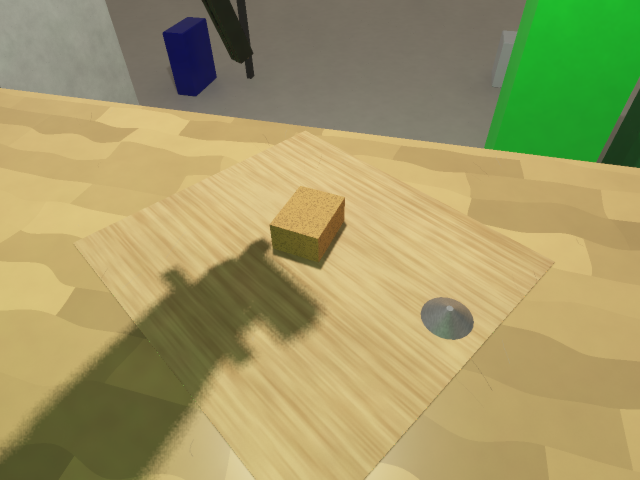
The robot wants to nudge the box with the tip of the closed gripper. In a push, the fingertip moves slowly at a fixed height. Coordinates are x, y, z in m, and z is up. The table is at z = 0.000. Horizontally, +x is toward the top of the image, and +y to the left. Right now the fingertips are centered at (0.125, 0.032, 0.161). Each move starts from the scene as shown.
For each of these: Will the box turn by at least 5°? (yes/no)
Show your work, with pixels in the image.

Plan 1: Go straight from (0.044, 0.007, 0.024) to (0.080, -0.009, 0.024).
Center of mass: (309, 222)
Path: (281, 253) to (301, 225)
The line of the push goes through the center of mass.
That leaves almost no lever to turn it.
Answer: no

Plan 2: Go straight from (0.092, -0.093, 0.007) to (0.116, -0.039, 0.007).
Center of mass: (309, 222)
Path: (389, 229) to (333, 214)
Looking along the push, its line passes 0.029 m right of the center of mass.
Pushing on the right turns it counterclockwise.
Answer: yes
